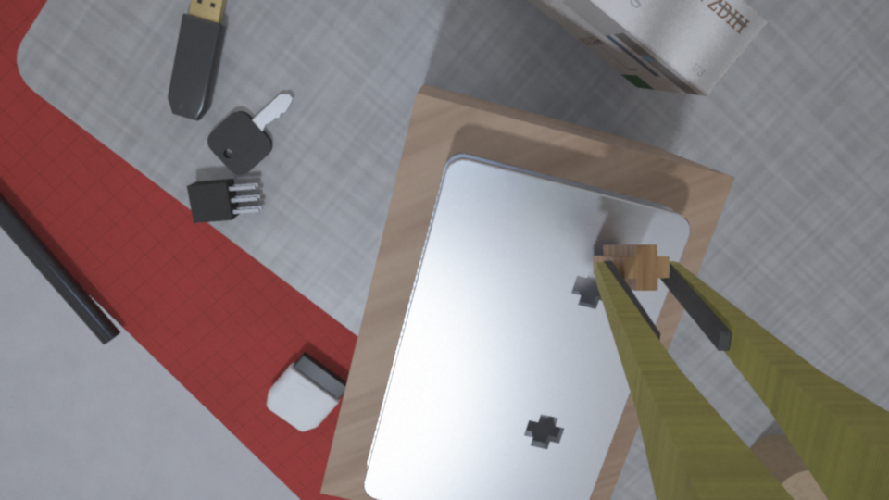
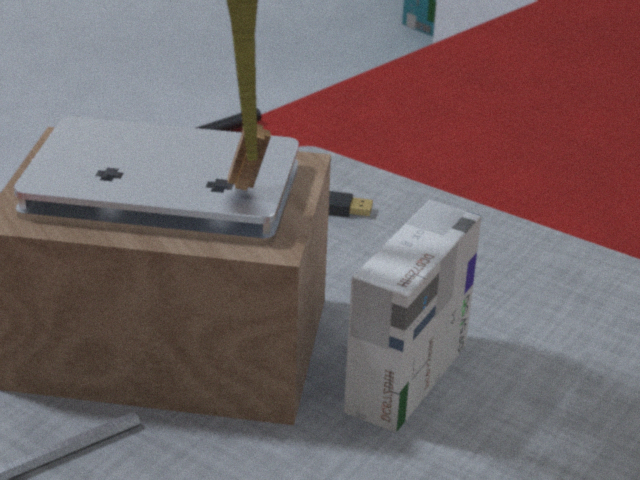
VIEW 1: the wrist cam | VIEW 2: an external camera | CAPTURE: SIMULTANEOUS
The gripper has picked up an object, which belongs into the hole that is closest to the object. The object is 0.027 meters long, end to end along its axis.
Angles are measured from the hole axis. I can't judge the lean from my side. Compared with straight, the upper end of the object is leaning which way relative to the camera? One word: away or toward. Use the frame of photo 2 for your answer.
toward
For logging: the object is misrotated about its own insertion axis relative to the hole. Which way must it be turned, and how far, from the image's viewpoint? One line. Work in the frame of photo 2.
clockwise 15 degrees
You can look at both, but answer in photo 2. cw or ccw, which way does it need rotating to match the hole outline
cw
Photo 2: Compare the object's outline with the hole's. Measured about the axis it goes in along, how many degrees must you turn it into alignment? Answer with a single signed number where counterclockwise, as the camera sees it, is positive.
-15 degrees
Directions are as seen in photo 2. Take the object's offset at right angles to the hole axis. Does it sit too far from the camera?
No.
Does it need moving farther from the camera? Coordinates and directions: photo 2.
Yes.
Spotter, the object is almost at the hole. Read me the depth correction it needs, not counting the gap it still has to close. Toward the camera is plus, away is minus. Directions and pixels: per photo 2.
-4 mm
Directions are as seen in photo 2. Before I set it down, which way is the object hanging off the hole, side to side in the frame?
Right
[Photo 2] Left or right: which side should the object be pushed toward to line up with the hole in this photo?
left
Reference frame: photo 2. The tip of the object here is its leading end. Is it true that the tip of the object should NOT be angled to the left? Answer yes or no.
yes
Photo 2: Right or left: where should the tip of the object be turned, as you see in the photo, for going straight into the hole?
right
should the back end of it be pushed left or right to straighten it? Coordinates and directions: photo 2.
left
